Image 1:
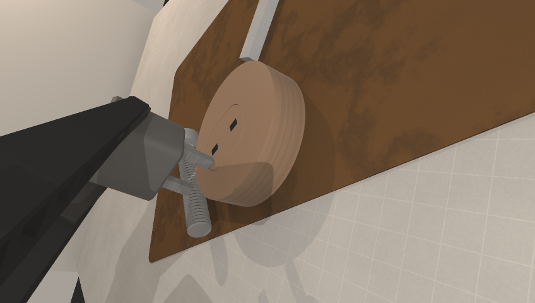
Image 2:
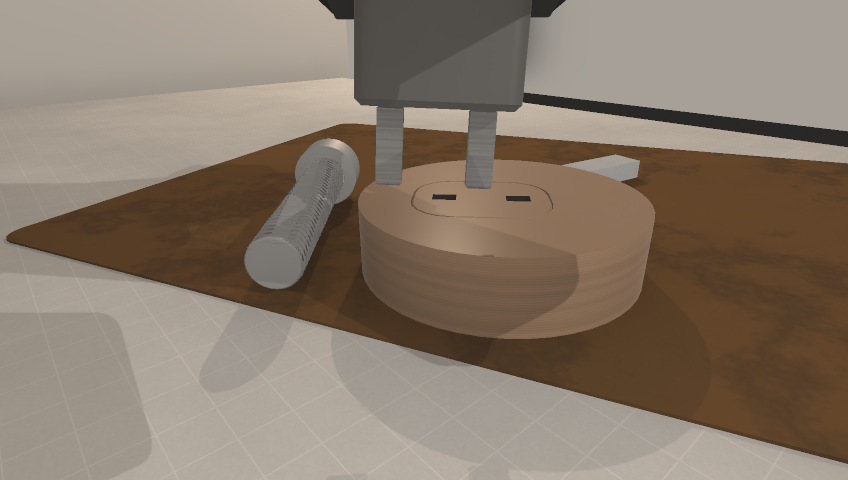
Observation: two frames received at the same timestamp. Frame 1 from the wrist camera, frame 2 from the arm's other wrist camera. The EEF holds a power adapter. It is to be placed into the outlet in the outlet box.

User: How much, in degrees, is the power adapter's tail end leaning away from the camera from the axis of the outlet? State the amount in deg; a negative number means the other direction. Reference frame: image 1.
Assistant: 5
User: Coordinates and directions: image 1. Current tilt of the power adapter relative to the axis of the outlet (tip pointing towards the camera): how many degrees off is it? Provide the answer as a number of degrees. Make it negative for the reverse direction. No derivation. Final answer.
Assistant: 5
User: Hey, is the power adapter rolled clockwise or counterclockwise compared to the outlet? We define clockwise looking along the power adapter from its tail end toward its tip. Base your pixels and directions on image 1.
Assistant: counterclockwise
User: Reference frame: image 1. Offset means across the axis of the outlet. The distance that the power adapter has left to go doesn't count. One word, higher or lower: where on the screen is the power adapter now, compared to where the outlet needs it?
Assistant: lower
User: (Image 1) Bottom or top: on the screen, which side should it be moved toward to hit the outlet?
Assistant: top
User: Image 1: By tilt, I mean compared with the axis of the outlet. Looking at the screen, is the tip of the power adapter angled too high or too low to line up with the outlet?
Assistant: Too low
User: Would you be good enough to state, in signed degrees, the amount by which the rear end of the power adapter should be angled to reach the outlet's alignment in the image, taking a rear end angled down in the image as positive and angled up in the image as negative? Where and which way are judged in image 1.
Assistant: +7°
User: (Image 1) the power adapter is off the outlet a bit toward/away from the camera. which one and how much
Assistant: toward, 10.4 mm
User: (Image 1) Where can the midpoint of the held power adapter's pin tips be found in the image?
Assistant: (200, 177)
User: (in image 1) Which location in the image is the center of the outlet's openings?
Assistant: (223, 137)
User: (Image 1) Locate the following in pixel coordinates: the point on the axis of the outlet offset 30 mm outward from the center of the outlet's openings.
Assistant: (176, 121)
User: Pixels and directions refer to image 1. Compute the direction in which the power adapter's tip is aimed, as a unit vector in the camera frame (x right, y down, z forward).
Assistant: [0.79, 0.39, 0.47]
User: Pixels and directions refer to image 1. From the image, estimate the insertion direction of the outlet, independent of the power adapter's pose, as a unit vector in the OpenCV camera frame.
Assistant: [0.79, 0.27, 0.56]
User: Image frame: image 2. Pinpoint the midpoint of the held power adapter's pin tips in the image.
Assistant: (433, 185)
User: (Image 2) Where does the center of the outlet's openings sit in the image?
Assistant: (481, 197)
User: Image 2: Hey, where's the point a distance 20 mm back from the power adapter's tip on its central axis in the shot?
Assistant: (437, 101)
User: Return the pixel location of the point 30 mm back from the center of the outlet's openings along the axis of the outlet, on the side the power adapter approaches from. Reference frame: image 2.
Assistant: (485, 94)
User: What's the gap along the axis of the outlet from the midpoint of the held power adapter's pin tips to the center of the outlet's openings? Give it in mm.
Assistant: 11.3 mm
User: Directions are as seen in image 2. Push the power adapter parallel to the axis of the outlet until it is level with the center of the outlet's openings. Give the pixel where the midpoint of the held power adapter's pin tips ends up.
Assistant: (433, 228)
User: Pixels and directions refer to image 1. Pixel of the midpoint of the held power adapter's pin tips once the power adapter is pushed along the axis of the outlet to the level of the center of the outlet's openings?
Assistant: (218, 181)
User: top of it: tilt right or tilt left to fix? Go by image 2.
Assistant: left
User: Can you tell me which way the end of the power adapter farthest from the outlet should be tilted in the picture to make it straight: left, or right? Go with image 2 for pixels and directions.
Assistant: Left
